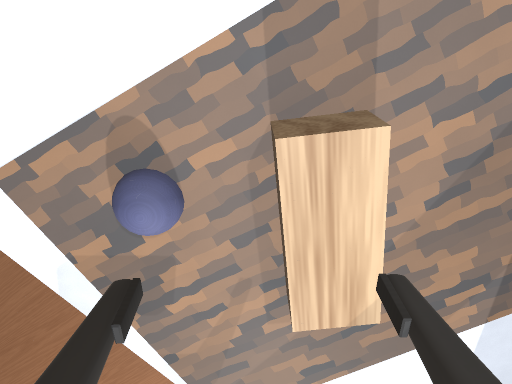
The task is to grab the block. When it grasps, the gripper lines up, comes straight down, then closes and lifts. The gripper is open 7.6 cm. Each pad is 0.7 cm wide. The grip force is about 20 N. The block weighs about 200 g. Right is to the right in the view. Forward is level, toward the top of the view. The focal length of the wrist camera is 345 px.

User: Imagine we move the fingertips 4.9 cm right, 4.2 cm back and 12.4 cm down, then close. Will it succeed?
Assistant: Yes.
